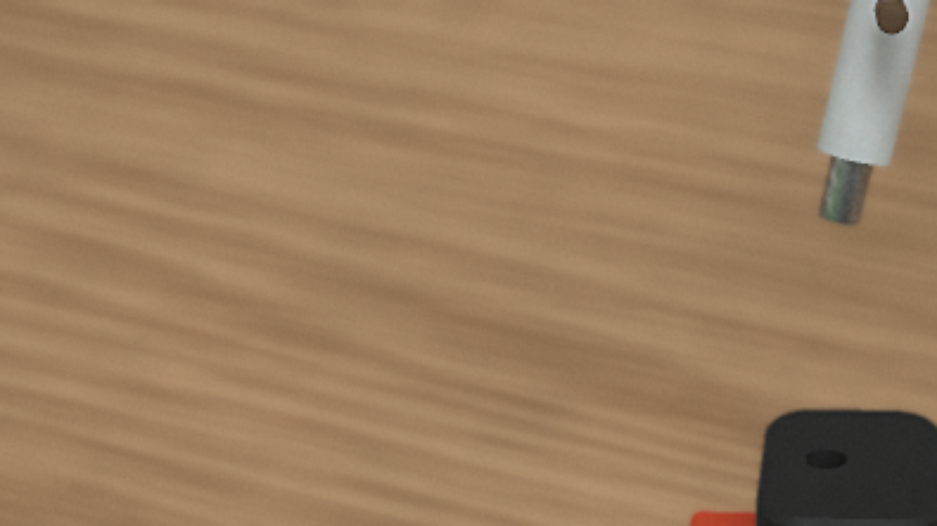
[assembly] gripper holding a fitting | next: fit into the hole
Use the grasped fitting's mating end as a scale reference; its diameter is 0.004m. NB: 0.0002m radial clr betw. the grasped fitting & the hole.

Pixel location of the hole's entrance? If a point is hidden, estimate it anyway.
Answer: (825, 459)
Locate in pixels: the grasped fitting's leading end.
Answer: (838, 219)
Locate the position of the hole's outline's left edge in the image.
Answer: (803, 459)
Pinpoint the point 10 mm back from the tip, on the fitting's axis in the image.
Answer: (864, 108)
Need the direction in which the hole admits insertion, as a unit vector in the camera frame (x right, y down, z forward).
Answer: [0.04, 0.84, 0.55]
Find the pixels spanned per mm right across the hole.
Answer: 9.9
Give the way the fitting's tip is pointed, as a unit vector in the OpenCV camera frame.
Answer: [-0.19, 0.88, 0.43]
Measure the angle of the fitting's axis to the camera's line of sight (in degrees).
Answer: 80
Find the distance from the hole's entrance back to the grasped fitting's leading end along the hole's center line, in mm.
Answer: 25.8
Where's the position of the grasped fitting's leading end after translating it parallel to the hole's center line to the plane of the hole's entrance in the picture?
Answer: (831, 472)
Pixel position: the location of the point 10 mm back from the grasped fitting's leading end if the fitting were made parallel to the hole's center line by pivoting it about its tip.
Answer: (841, 109)
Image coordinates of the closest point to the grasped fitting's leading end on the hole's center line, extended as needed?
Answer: (831, 209)
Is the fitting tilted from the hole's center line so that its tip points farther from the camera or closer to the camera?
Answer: Closer
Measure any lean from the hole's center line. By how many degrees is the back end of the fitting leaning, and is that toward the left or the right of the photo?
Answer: 12°, toward the right.
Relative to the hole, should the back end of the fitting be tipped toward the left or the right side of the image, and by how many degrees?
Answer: Toward the left side, 12 degrees
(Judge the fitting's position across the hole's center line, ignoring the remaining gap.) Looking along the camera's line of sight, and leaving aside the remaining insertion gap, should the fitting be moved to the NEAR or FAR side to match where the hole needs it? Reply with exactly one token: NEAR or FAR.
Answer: FAR
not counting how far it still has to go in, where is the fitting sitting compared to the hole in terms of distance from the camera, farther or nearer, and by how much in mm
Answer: nearer, 2.9 mm
